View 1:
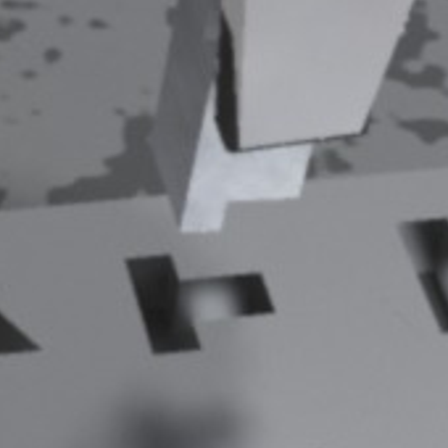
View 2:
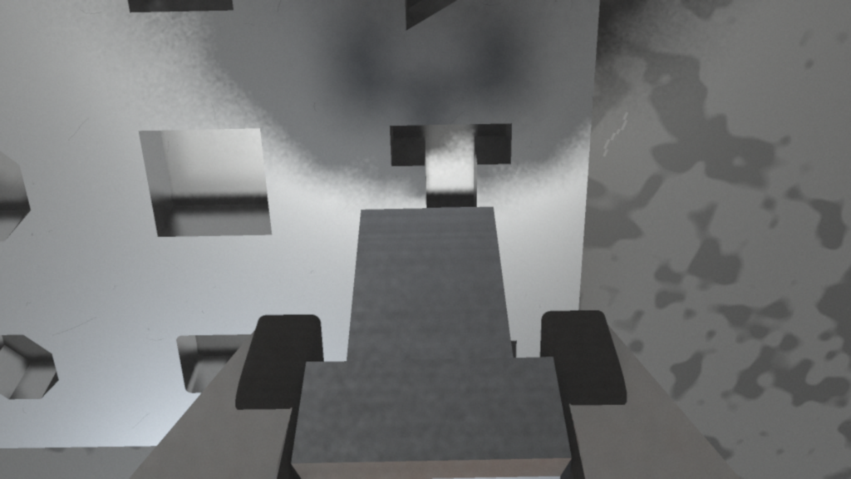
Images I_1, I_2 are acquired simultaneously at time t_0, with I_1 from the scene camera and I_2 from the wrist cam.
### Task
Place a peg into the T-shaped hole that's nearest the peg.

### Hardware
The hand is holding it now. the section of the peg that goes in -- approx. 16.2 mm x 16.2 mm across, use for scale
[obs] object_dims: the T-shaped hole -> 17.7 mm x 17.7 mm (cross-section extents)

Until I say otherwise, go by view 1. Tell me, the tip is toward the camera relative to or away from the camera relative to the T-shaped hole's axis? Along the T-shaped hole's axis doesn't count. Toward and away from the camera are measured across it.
toward
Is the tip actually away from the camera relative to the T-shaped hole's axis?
no
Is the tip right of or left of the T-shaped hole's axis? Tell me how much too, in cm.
right, 0.1 cm
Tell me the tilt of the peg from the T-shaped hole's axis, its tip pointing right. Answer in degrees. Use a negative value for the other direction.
-3
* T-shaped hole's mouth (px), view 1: (203, 299)
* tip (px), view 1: (227, 186)
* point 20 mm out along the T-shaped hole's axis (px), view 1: (219, 189)
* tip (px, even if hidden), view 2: (428, 260)
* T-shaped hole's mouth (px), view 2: (451, 179)
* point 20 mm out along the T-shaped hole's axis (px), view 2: (454, 246)
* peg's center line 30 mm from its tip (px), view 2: (431, 428)
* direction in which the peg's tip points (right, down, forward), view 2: [-0.01, -0.54, 0.84]
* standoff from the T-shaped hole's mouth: 2.4 cm
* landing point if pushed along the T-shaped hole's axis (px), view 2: (427, 178)
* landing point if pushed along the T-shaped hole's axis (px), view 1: (208, 318)
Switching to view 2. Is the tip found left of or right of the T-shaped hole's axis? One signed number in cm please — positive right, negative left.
-0.3
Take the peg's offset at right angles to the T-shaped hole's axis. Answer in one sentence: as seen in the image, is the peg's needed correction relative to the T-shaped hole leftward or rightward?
Its needed correction is rightward.
